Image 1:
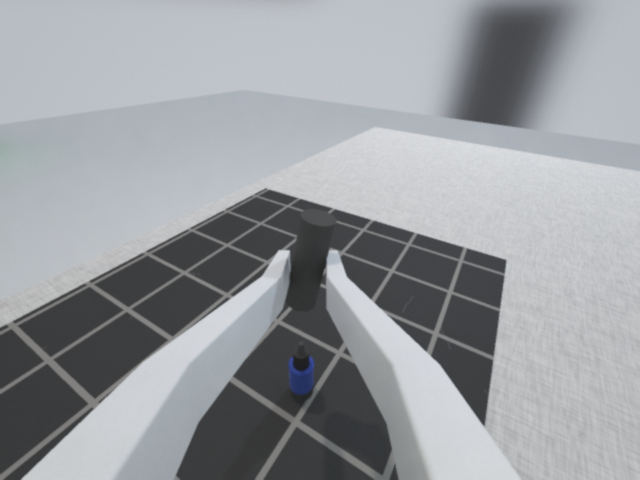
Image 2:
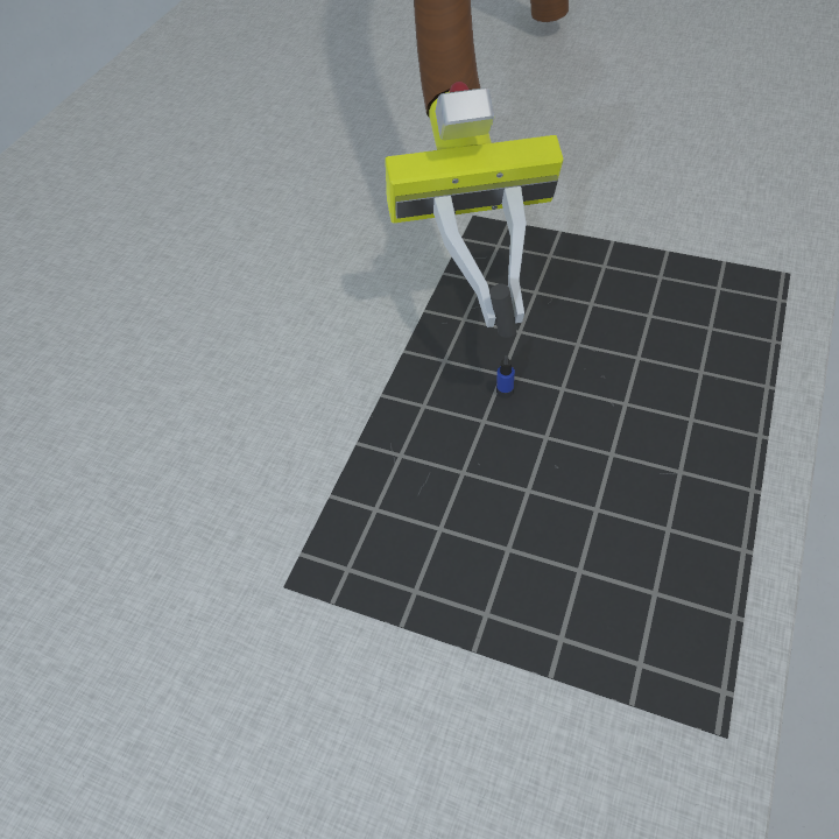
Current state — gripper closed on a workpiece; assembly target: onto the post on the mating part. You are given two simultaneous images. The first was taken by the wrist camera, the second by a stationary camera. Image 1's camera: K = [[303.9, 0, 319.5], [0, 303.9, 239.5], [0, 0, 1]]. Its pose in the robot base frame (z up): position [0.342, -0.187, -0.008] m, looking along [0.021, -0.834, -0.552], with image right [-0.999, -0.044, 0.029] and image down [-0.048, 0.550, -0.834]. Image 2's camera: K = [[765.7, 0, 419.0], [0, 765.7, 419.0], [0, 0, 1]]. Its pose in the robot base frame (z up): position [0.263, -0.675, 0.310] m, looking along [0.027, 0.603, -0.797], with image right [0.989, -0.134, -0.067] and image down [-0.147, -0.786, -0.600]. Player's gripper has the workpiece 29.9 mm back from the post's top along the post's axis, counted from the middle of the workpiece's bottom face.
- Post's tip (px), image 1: (301, 343)
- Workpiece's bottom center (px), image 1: (300, 301)
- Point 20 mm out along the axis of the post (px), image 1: (300, 316)
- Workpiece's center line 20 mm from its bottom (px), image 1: (308, 266)
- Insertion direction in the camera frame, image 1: [-0.03, 0.83, 0.55]
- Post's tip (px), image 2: (506, 356)
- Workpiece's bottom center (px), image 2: (507, 330)
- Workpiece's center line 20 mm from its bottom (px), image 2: (504, 313)
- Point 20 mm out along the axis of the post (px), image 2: (507, 339)
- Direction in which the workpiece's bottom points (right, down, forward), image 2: [0.22, 0.52, 0.83]
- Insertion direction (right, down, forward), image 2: [0.07, 0.60, 0.80]
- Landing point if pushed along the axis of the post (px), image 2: (506, 356)
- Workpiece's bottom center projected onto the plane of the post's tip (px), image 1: (301, 342)
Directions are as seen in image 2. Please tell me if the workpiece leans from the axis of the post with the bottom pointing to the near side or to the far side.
Far side
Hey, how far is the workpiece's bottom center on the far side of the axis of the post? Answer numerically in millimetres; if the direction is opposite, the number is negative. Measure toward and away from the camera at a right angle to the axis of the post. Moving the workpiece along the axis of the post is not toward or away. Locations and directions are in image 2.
-0.2
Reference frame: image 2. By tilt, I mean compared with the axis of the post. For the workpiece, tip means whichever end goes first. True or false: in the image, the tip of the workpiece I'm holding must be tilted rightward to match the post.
False
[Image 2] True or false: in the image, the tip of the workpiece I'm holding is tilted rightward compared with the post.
True
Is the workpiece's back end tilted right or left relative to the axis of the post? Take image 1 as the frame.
Right
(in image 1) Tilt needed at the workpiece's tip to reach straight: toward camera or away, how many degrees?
Away, 2.7°
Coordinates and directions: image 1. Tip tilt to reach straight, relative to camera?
2.7° away from the camera.
